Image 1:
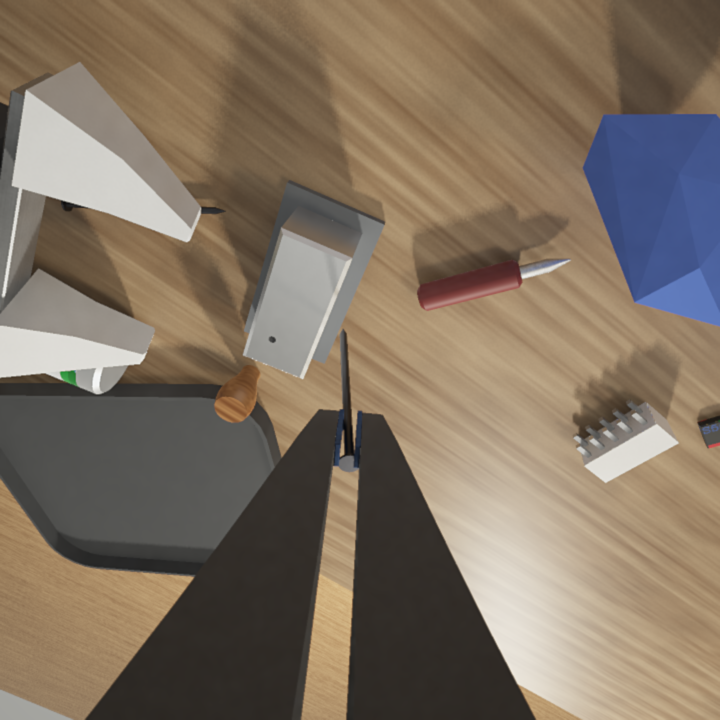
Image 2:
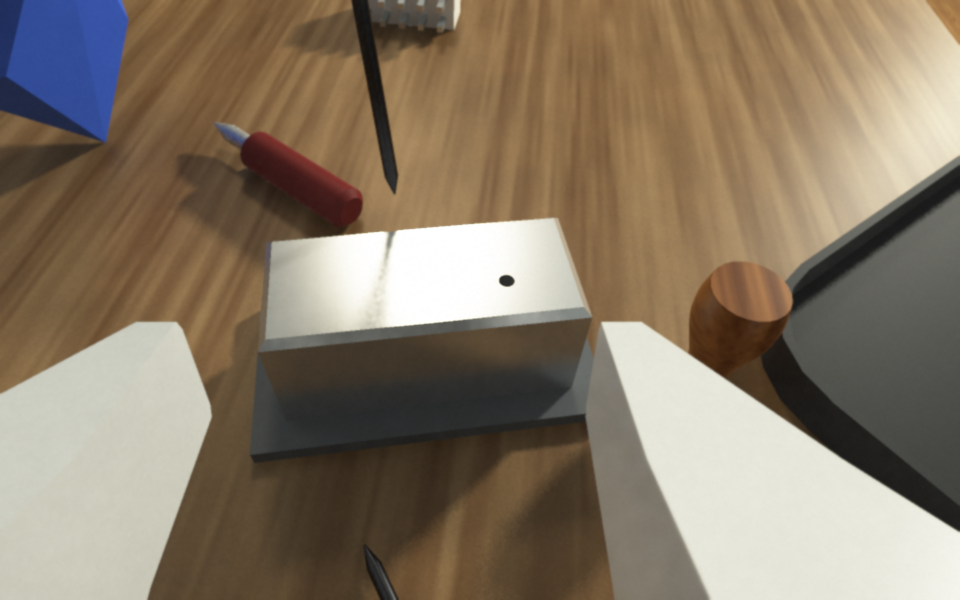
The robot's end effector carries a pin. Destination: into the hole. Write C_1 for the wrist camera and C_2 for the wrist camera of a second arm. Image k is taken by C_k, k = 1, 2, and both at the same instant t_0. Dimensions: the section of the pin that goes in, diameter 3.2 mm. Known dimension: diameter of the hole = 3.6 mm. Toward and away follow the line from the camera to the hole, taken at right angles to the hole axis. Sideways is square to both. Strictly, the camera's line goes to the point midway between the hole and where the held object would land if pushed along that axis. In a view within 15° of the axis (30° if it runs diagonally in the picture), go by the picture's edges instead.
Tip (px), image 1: [343, 328]
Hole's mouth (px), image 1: [272, 339]
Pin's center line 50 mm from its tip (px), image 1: [346, 404]
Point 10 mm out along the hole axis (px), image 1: [265, 351]
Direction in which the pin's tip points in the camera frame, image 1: [-0.05, -0.56, 0.82]
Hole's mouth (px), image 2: [506, 280]
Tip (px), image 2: [394, 194]
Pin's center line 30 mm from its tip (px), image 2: [371, 63]
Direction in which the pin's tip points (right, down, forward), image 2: [0.08, 0.75, 0.65]
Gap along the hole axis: 3 mm
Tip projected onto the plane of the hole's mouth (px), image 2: [395, 203]
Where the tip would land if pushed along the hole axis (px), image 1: [344, 325]
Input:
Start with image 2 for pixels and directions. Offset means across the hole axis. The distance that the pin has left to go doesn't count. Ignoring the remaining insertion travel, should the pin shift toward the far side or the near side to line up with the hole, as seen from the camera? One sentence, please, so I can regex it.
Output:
It should shift toward the near side.
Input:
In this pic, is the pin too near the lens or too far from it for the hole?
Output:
Too far
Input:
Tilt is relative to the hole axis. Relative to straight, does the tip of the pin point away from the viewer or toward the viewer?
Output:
toward
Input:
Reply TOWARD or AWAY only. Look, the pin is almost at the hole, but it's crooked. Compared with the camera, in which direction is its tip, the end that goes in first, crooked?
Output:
TOWARD
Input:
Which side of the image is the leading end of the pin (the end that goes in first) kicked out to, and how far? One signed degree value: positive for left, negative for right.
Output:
-6°
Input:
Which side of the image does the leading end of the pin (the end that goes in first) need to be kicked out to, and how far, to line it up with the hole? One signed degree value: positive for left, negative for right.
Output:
6°
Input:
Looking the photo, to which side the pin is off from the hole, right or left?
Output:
Left
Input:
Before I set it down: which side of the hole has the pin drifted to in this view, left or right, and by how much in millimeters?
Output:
Left, 25 millimeters
